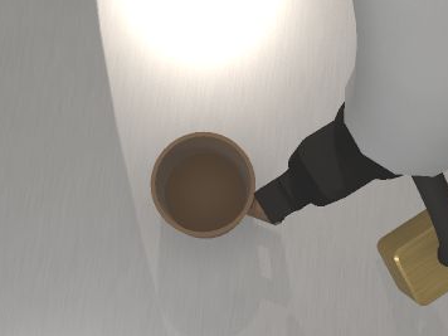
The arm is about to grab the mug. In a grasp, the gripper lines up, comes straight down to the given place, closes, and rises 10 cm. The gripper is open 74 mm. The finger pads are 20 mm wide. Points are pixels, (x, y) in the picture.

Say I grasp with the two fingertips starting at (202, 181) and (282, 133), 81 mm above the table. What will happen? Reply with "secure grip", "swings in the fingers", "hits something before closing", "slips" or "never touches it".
secure grip
